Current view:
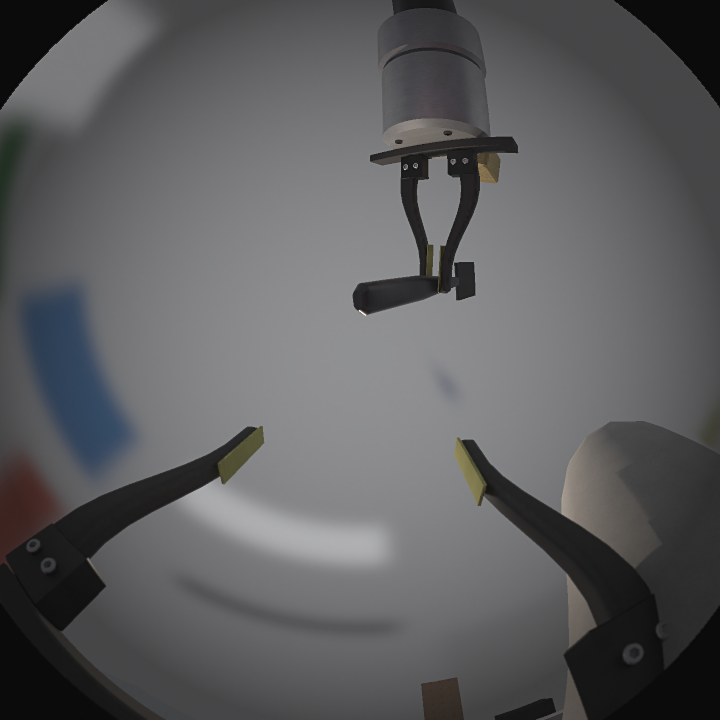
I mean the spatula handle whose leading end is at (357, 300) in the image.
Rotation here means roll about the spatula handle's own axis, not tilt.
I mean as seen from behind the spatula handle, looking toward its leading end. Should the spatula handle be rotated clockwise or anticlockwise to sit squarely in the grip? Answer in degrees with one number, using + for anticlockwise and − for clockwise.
8
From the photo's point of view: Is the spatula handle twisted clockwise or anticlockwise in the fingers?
Anticlockwise
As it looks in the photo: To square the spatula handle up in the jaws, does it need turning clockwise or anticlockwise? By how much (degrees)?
8° clockwise
